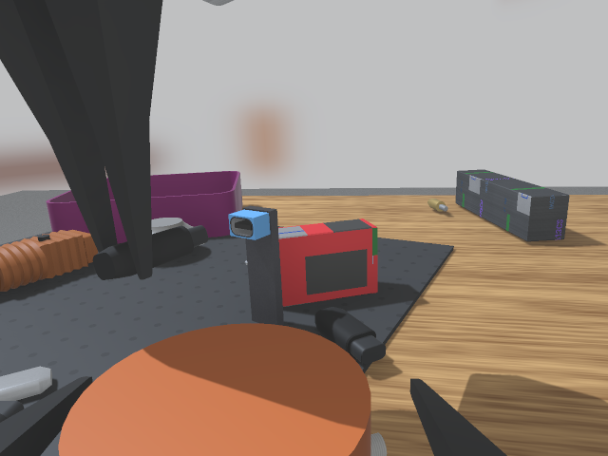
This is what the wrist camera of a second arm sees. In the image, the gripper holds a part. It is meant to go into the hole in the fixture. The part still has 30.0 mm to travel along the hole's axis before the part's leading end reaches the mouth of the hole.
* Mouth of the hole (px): (241, 227)
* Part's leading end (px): (197, 235)
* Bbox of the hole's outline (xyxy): [231, 218, 252, 236]
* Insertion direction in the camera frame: [0.58, -0.24, 0.78]
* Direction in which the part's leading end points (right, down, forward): [0.58, -0.24, 0.78]
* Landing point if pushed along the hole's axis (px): (246, 219)
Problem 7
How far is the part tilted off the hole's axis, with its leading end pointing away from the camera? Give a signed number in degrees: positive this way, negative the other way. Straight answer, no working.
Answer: 0
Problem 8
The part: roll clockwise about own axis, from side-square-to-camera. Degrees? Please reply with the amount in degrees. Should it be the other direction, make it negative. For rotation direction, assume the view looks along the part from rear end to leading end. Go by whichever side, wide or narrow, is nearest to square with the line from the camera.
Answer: 3
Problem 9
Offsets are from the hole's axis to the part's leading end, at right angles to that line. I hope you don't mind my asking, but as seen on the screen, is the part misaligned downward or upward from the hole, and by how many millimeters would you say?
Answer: Upward, 3 mm
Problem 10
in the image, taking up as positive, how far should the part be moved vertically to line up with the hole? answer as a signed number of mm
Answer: -3 mm
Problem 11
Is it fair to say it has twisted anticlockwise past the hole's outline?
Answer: Yes
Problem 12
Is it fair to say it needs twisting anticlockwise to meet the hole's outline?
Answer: No
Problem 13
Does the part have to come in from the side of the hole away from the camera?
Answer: No
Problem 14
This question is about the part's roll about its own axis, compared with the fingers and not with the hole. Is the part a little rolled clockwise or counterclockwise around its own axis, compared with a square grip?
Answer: Counterclockwise
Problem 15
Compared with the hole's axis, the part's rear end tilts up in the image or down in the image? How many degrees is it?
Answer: 0 deg
